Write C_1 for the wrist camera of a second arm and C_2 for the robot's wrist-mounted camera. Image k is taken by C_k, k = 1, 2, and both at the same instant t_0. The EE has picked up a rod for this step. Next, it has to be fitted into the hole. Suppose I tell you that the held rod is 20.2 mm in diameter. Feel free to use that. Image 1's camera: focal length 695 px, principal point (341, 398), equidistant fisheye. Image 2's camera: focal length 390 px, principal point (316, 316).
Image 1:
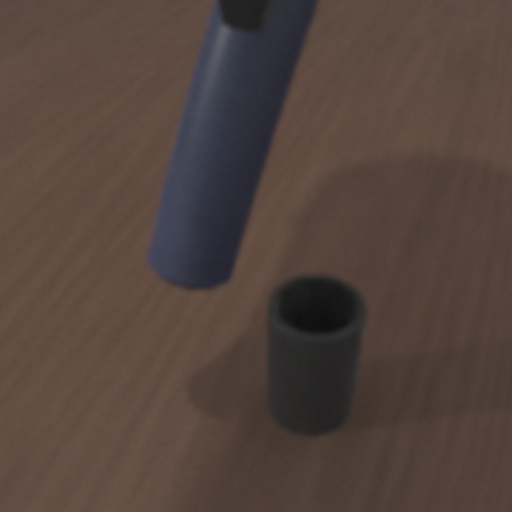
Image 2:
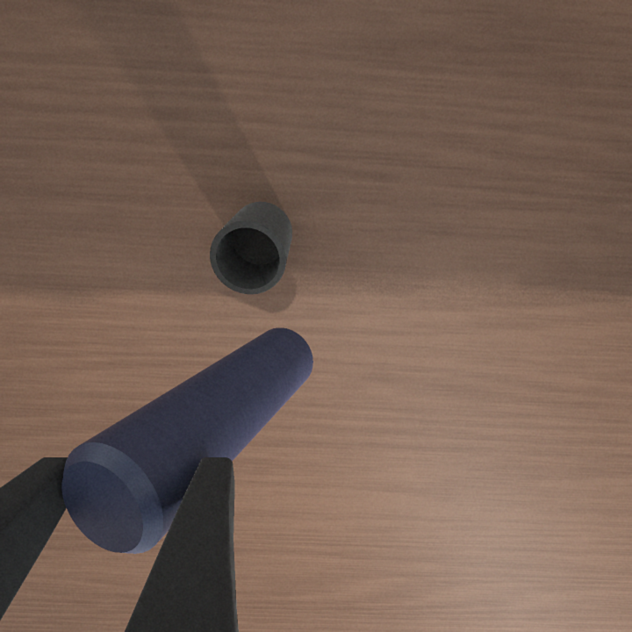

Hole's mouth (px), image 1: (317, 305)

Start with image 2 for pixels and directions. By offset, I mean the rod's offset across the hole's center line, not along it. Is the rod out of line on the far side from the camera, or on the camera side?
On the far side from the camera, 23 mm.

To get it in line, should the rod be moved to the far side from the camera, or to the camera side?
To the camera side, 23 mm.
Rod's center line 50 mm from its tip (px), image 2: (188, 436)
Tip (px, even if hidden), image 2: (285, 356)
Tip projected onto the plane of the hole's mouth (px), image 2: (288, 337)
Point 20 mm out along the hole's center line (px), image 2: (236, 280)

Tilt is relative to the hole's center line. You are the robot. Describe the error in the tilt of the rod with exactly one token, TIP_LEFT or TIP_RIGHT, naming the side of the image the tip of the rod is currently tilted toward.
TIP_RIGHT

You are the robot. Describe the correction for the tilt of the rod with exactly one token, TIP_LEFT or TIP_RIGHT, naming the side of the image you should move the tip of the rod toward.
TIP_LEFT

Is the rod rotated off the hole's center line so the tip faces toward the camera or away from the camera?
Away

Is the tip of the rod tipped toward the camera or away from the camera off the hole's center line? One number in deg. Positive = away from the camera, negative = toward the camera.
4
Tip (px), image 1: (187, 273)
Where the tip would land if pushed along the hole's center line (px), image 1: (191, 313)
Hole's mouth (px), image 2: (247, 259)

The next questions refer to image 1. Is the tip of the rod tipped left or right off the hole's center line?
Left
